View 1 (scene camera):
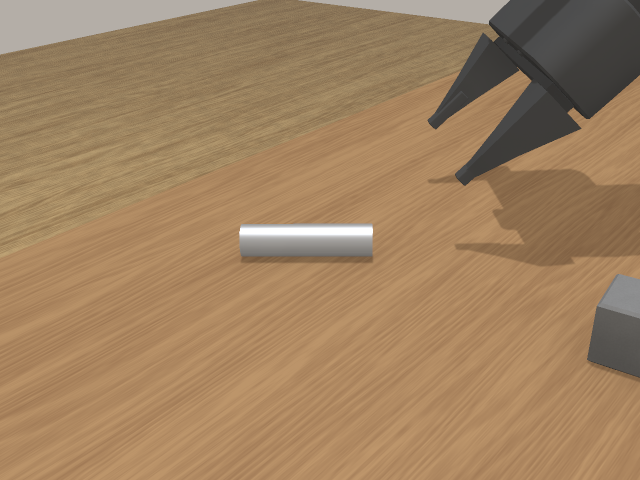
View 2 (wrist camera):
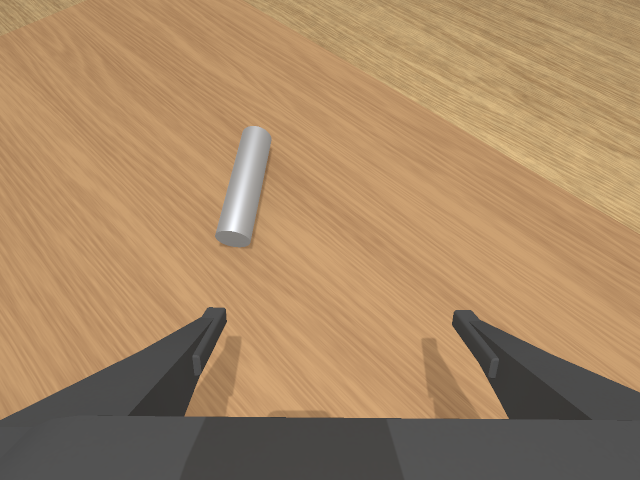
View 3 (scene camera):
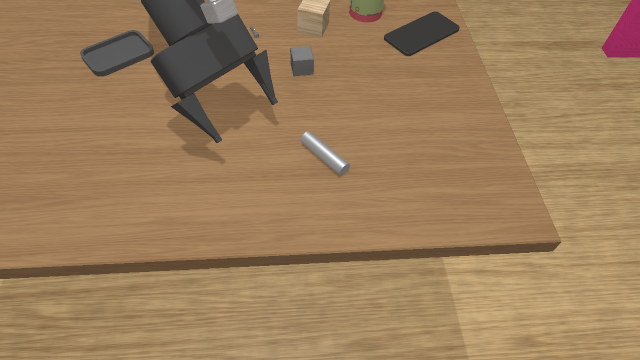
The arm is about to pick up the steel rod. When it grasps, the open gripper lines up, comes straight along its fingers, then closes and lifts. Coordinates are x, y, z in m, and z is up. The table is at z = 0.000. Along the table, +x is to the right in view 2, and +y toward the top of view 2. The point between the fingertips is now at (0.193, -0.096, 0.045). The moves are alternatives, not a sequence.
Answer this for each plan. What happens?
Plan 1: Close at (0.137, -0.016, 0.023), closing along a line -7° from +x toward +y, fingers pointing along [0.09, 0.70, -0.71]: It slips out as the fingers close.
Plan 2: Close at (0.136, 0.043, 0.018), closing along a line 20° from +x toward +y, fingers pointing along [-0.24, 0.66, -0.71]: It slips out of the fingers as they lift.
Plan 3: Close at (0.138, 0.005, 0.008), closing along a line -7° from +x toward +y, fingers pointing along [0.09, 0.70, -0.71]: It's held firmly, and lifts cleanly.
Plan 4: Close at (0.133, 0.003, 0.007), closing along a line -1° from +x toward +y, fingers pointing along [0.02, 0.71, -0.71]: It's held firmly, and lifts cleanly.
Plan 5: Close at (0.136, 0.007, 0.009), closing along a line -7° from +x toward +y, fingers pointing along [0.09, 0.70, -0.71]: It's held firmly, and lifts cleanly.
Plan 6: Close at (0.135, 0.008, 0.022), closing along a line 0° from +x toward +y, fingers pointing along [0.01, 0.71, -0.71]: It slips out as the fingers close.
